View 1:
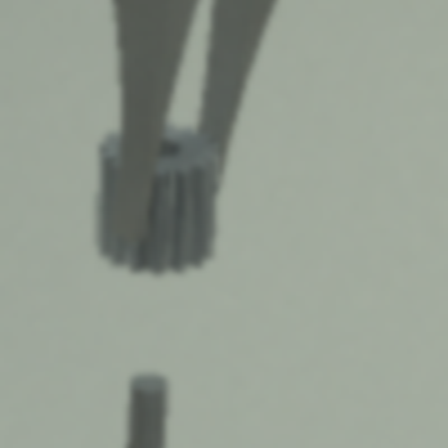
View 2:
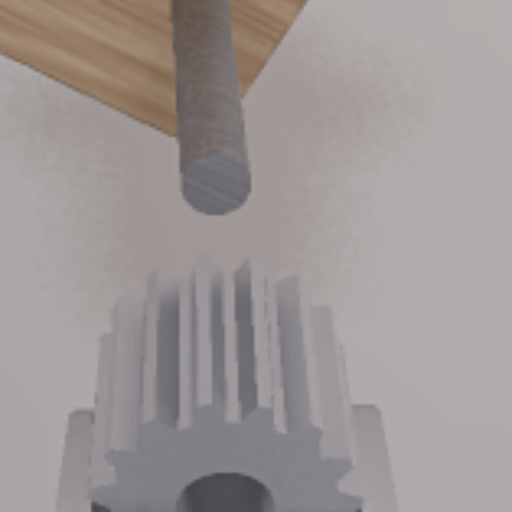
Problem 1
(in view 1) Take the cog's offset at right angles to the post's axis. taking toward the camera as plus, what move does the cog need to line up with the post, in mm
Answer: -0.9 mm
